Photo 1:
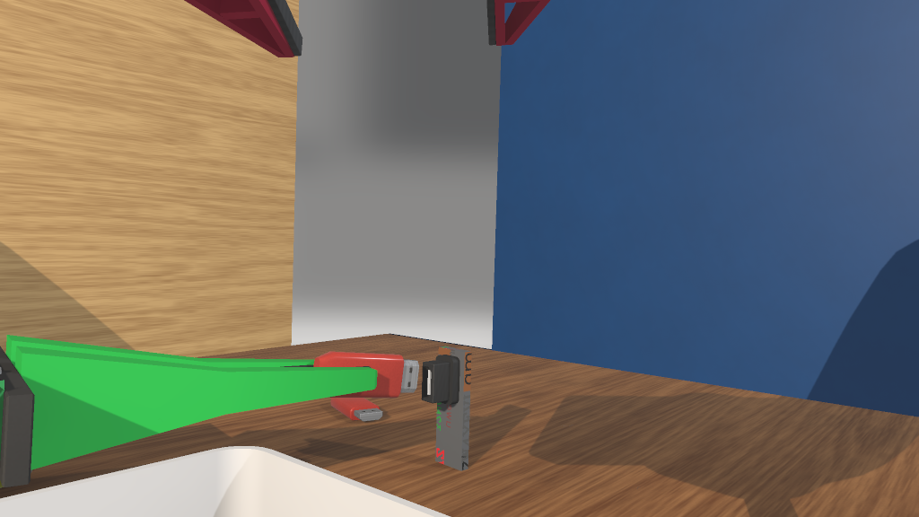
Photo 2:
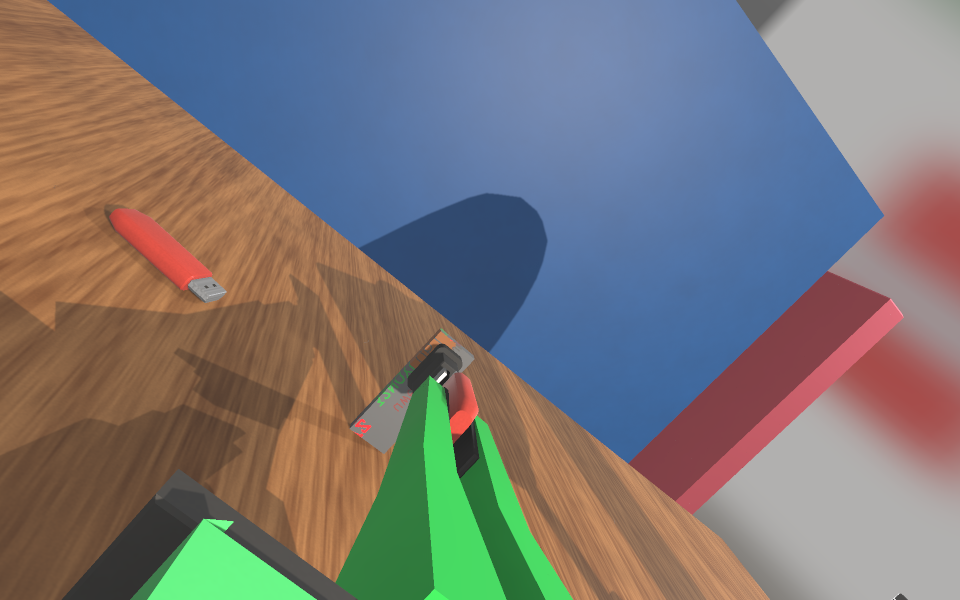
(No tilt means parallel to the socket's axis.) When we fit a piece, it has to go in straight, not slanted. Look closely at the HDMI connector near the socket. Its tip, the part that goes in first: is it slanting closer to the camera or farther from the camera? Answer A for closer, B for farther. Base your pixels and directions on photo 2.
B
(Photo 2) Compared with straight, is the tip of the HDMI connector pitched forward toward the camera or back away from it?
The tip is pitched back away from the camera.
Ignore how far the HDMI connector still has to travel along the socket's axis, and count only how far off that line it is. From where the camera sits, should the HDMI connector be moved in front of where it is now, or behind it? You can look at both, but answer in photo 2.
behind
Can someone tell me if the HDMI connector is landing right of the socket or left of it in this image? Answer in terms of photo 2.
It's landing right of it.
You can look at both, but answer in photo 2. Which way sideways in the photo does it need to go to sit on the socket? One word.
left
